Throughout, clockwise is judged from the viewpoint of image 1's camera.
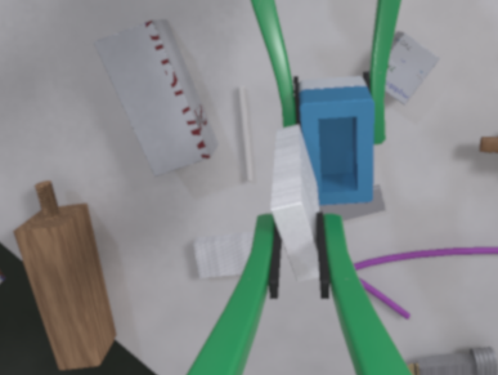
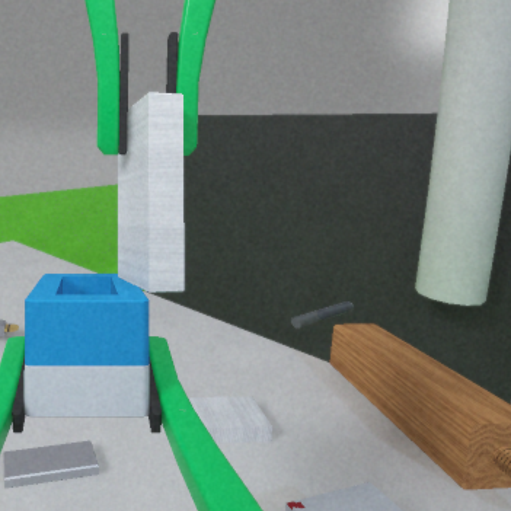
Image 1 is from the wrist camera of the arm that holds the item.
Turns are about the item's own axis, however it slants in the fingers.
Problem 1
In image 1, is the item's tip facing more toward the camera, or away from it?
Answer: away
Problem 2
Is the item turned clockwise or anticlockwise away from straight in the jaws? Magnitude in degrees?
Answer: anticlockwise, 15°
